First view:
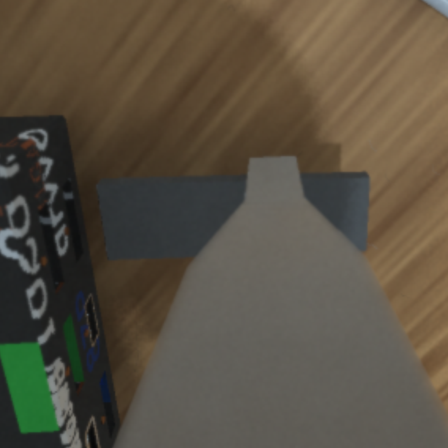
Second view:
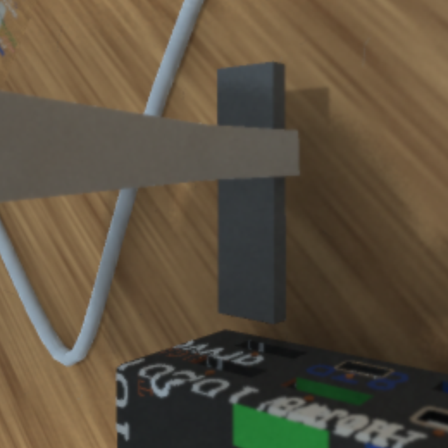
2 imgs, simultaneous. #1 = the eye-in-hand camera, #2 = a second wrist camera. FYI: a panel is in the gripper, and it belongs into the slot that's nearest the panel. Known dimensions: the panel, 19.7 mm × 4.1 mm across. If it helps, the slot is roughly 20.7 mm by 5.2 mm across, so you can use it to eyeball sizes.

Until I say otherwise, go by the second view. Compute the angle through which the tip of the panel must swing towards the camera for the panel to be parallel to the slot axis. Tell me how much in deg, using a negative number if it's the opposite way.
0
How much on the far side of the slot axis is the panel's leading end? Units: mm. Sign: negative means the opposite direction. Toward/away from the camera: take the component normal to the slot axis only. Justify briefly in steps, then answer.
The second view: tip at (251, 316), slot at (270, 349)
The first view: tip at (104, 219), slot at (73, 221)
Let g be the gap along the axis, d the offset away from the second view's camera, and s the offset to the right in the second view
s ≈ -4.5 mm
In the second view it looks 8.1 mm out along the axis: 0.95 g + 0.3 d = 8.1
In the first view it looks -0.1 mm across the axis (down is positive): -0.95 d + 0.33 s = -0.1
Solving: g = 9.0 mm, d = -1.5 mm
So: -1.5
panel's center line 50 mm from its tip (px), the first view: (312, 213)
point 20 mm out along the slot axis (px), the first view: (155, 217)
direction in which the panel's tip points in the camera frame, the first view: [-1.00, 0.03, -0.06]
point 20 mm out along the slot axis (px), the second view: (268, 270)
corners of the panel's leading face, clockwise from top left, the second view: (218, 313), (230, 309), (286, 320), (274, 324)
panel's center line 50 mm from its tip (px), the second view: (250, 118)
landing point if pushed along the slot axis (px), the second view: (251, 352)
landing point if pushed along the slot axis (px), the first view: (65, 221)
